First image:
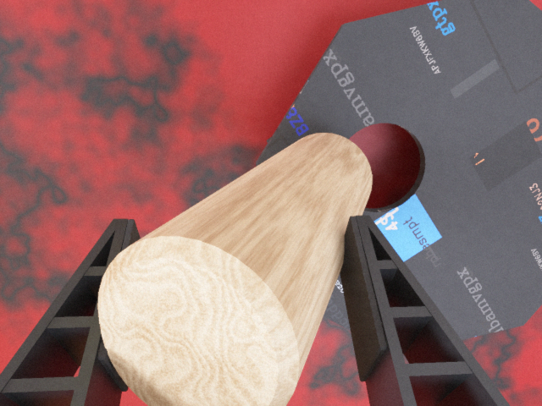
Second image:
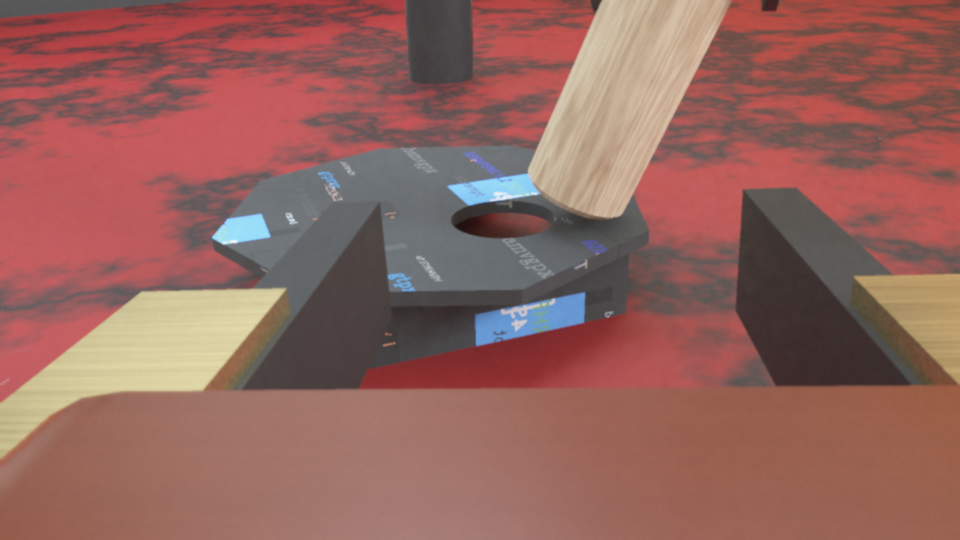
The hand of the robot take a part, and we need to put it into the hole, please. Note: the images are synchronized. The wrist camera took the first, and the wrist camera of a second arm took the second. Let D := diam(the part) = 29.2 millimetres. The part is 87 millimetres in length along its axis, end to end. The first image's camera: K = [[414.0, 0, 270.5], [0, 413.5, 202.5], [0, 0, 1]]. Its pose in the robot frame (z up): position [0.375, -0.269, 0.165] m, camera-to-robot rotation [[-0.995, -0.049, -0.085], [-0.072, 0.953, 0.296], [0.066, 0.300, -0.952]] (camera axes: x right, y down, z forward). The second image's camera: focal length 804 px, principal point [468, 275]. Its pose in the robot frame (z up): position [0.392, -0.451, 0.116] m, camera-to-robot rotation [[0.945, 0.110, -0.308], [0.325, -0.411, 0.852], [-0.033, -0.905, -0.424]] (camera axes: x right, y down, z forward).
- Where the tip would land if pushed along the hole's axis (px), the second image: [572, 221]
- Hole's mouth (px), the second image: [503, 218]
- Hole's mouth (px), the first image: [380, 169]
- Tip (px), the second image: [573, 195]

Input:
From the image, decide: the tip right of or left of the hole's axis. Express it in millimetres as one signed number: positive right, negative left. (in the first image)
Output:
-20

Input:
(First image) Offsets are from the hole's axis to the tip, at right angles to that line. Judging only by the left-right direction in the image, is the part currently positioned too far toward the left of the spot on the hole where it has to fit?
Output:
Yes

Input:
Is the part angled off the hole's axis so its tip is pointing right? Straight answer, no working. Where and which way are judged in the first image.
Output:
Yes

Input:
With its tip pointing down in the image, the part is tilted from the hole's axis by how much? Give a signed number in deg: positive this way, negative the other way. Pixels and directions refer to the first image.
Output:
-1.0
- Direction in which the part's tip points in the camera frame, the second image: [-0.35, 0.81, 0.47]
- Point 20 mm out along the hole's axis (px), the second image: [502, 151]

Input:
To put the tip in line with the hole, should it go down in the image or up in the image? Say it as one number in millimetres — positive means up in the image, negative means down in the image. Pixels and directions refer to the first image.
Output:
1
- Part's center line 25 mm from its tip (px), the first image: [306, 201]
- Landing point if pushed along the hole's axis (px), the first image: [321, 172]
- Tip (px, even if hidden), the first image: [325, 178]
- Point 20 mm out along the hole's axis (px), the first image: [402, 184]
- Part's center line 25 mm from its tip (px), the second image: [611, 115]
